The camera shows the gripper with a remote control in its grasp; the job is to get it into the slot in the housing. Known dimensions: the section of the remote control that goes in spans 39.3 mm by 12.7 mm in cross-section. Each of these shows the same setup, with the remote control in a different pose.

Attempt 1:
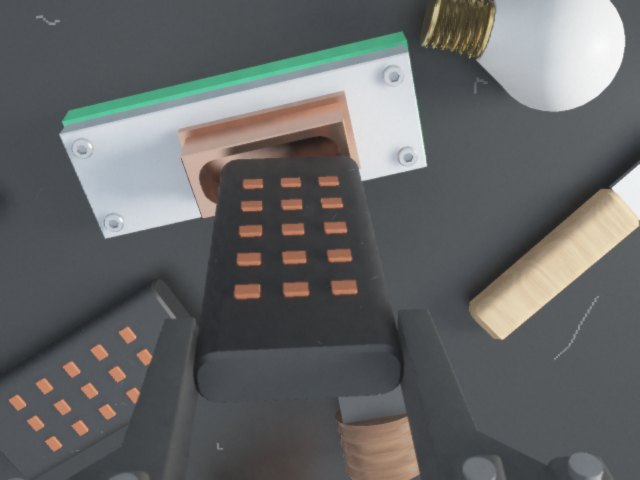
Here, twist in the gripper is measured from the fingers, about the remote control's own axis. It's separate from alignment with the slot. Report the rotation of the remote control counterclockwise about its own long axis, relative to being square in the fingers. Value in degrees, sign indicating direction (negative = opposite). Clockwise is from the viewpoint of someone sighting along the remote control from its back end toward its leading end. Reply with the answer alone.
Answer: 0
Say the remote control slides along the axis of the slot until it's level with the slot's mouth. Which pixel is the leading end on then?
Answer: [290, 174]
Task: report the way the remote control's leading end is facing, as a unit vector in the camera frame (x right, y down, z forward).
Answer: [-0.06, -0.52, 0.85]

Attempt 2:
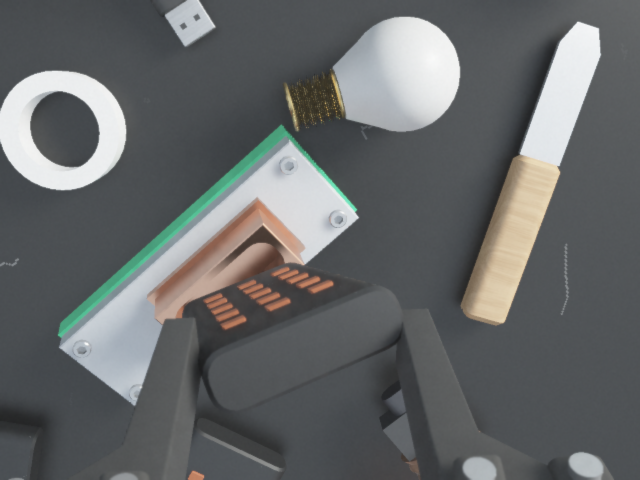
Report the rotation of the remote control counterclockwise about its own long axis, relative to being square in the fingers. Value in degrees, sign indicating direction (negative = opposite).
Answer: 19
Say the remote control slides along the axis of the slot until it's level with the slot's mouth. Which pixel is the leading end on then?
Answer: [241, 274]
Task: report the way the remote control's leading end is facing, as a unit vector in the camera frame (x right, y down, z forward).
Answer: [-0.23, -0.02, 0.97]

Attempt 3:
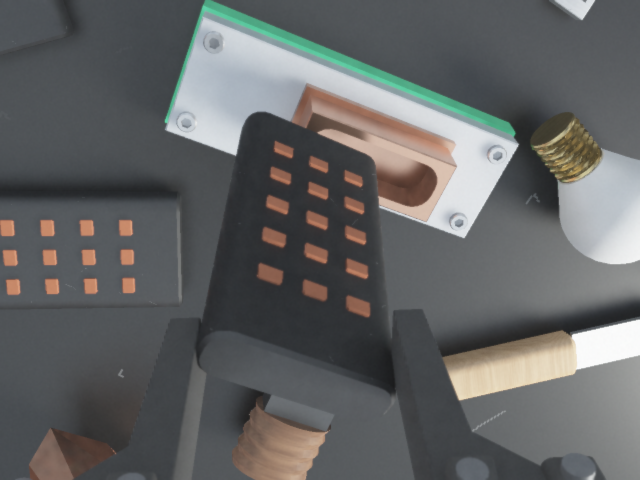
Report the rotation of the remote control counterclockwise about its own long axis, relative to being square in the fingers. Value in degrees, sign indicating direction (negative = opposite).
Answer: -26
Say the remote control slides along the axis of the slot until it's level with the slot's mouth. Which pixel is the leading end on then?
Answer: [308, 137]
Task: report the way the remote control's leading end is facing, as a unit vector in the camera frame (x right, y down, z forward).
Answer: [0.01, -0.62, 0.79]

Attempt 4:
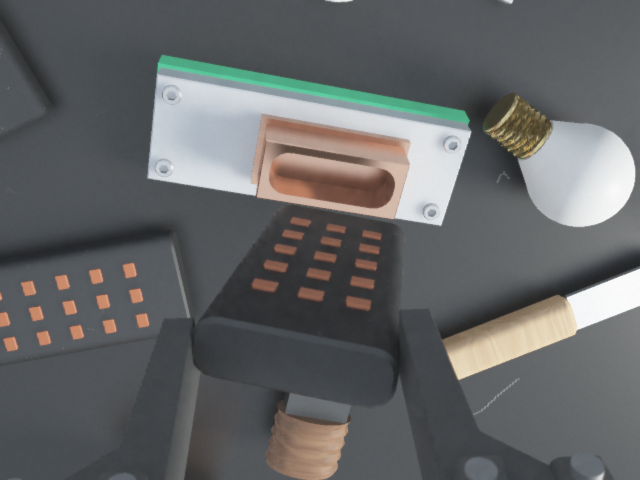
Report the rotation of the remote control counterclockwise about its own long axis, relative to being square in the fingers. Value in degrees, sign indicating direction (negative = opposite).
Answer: -10
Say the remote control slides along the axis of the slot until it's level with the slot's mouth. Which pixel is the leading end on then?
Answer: [333, 193]
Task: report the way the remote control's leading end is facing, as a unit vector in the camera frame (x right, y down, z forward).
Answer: [0.13, -0.30, 0.95]

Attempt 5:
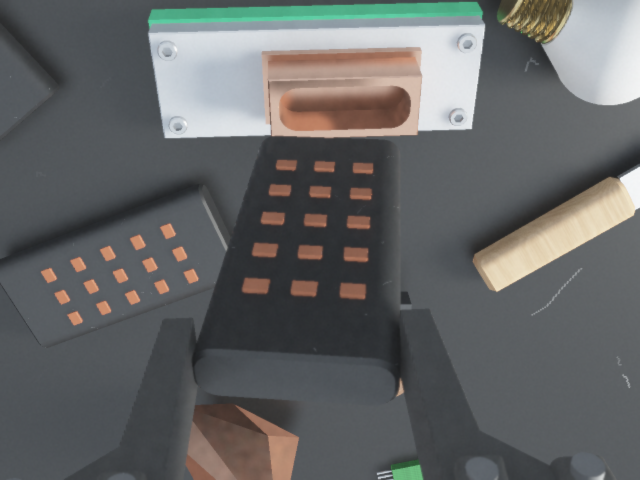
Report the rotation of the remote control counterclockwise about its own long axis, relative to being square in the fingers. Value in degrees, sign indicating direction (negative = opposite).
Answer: 0
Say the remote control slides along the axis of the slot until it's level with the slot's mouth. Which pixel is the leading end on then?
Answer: [324, 109]
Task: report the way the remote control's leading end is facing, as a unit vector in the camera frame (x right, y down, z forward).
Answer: [0.09, -0.59, 0.80]
